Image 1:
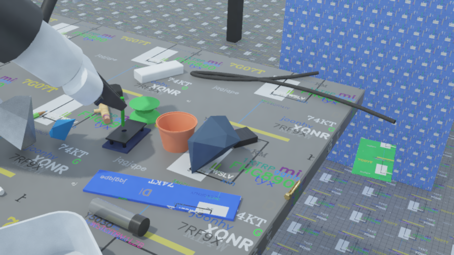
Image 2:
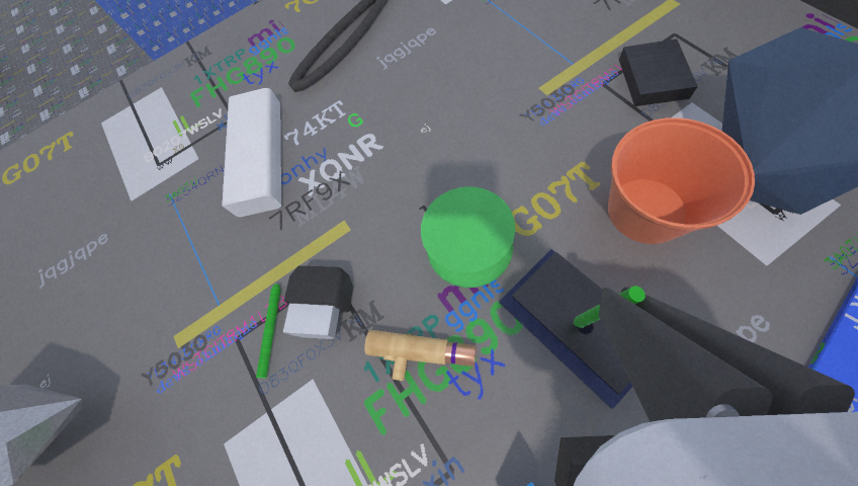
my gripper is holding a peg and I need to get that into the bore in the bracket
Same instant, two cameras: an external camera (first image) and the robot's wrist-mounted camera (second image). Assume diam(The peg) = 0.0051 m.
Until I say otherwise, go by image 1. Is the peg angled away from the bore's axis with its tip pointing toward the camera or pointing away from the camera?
Away
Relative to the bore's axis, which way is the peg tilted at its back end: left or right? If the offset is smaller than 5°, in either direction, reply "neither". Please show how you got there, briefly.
Tip at (123, 126)
30 mm back along its center line: (122, 109)
If it were straight, that would be at (121, 107)
The difference has a component of 0.9 px right
At about 0.75 px/mm, that's 0.9 / 0.75 = 1.2 mm
Its back end leans asin(1.2 / 30) = 2° that way, so its tip points left
=> neither
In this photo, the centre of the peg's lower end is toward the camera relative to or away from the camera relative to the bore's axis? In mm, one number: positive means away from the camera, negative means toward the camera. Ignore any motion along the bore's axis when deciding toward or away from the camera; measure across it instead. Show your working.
Image 1: tip at (123, 126), bore at (123, 130)
Image 2: tip at (577, 323), bore at (585, 325)
Let g be the gap along the axis, d the offset away from image 1's camera, and s the offset to the right in image 1
s ≈ -0.8 mm
In image 1 it looks 6.6 mm out along the axis: 0.86 g + 0.51 d = 6.6
In image 2 it looks -1.9 mm out along the axis: 0.29 g - 0.63 d + 0.72 s = -1.9
Solving: g = 5.0 mm, d = 4.4 mm
=> 4.4
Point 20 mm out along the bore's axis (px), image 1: (123, 118)
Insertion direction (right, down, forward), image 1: [-0.04, 0.86, 0.50]
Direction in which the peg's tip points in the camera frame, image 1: [-0.11, 0.77, 0.63]
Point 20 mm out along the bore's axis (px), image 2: (596, 316)
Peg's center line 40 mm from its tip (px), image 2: (622, 300)
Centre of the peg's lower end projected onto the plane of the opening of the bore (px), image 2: (574, 325)
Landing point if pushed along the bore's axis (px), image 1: (123, 129)
